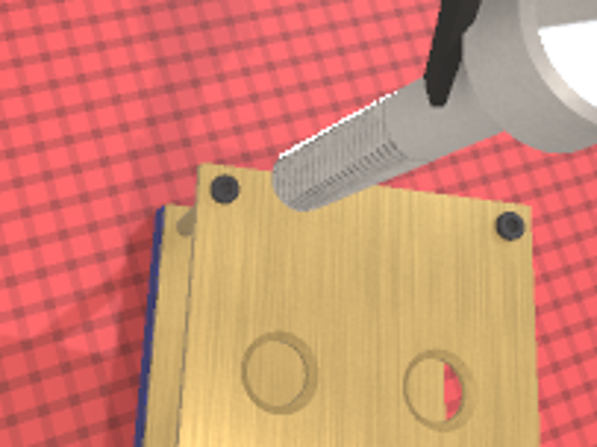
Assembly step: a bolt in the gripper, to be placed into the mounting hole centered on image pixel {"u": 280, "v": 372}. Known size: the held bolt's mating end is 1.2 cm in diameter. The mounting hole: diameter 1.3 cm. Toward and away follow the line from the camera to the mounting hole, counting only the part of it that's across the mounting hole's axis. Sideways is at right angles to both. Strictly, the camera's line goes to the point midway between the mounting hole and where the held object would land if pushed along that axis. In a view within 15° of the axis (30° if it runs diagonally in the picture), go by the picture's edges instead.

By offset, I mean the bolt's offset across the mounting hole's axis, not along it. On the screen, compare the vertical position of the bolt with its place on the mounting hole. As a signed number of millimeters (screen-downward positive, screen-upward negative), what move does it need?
+32 mm

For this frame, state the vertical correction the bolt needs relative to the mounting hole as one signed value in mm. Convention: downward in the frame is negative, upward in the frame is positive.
-32 mm

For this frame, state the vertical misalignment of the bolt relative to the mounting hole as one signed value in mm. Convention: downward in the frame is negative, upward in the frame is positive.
+32 mm

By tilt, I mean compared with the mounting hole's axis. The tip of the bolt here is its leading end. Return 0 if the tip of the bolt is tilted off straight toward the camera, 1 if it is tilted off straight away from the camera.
0

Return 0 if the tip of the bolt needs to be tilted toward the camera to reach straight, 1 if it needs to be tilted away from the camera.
1

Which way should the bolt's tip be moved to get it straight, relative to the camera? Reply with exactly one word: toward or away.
away
